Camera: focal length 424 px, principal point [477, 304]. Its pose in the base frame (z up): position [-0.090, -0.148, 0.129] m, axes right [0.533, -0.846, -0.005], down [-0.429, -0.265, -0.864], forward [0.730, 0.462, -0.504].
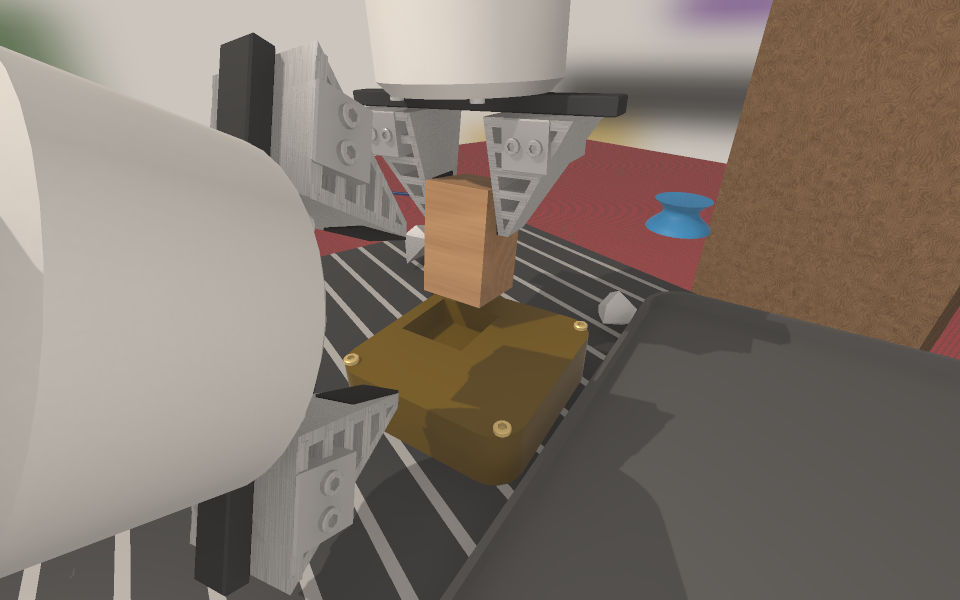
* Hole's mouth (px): [451, 322]
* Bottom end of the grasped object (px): [469, 289]
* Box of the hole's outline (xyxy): [401, 298, 499, 350]
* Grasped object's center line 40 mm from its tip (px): [474, 203]
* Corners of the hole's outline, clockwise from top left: [401, 328], [444, 298], [499, 316], [461, 350]
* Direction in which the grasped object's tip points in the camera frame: [-0.06, 0.90, 0.42]
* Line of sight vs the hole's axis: 57.5°
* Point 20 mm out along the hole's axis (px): [450, 283]
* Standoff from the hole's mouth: 10.8 mm
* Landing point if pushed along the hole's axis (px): [469, 308]
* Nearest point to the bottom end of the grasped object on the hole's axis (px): [450, 301]
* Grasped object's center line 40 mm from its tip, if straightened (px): [467, 205]
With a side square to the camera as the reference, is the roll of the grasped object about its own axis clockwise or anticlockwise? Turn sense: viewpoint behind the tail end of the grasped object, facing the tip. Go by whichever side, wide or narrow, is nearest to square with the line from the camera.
Clockwise
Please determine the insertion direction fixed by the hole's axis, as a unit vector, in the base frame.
[0.00, 0.00, -1.00]
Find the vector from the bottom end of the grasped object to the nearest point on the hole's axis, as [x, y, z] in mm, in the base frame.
[-14.0, 0.5, 0.0]
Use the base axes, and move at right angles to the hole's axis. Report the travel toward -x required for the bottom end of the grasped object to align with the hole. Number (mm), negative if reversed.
+14.0
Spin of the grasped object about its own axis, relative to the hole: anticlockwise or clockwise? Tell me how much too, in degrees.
0.0°
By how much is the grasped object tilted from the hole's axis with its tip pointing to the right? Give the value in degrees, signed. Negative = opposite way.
-4.2
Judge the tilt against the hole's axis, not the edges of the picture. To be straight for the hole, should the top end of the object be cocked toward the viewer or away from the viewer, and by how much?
Toward the viewer, 4.9°
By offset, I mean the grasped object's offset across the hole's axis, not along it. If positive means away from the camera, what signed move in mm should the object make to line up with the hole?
-11.2 mm
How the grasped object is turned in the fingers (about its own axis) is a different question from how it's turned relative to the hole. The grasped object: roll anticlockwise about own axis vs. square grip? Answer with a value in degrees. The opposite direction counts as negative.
+0.1
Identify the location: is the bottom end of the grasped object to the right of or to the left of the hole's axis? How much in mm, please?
Right, 8.5 mm
